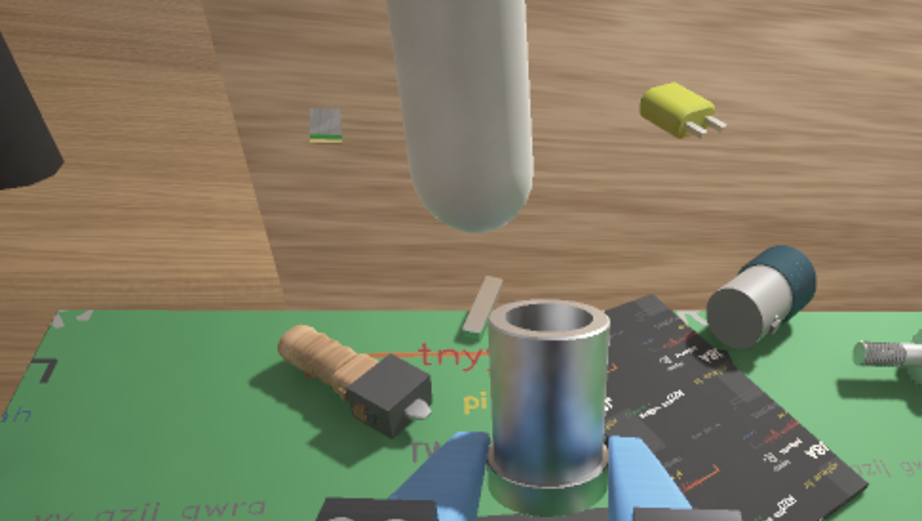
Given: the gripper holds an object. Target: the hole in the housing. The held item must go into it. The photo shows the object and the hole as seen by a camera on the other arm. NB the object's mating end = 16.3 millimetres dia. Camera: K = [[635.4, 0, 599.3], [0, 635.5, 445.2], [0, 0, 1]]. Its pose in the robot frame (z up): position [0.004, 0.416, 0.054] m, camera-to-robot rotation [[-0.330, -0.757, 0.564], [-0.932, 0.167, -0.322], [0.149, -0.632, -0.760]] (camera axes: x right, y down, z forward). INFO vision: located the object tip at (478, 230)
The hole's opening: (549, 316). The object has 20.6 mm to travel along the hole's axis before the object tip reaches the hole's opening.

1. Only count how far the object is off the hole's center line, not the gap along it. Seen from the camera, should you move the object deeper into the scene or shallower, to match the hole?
Deeper

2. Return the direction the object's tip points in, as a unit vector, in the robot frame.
[-0.38, -0.02, -0.92]

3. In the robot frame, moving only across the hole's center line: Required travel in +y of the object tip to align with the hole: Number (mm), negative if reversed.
-17

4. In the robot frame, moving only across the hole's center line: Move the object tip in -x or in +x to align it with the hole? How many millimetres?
+x, 20 mm

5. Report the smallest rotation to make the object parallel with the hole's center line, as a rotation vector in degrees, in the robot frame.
[2, -1, -1]

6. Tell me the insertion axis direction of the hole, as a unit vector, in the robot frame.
[-0.36, 0.03, -0.93]

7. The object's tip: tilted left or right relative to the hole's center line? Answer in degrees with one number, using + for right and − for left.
+3

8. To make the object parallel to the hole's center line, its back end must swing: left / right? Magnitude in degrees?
right, 3°
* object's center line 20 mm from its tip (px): (462, 63)
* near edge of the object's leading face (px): (477, 233)
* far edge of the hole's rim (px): (547, 303)
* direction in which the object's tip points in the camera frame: [0.00, 0.87, 0.49]
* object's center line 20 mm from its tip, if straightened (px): (469, 64)
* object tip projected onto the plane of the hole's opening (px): (484, 368)
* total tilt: 3°
